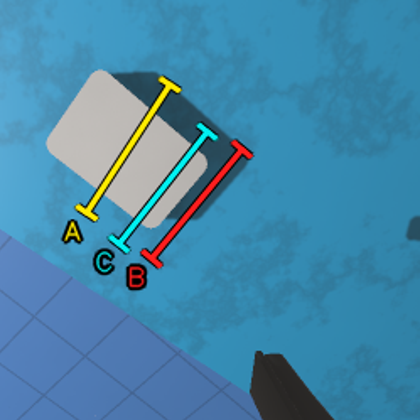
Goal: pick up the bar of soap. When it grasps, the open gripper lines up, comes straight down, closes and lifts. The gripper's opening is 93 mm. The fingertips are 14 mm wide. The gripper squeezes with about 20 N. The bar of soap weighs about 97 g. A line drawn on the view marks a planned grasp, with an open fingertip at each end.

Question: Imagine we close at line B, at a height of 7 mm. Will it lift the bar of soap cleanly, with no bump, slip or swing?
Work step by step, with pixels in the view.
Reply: Open fingertips: (151, 258) and (242, 149)
Way in: clear.
Between the pads: nothing. They close 8 mm to the side of it.
Answer: No.
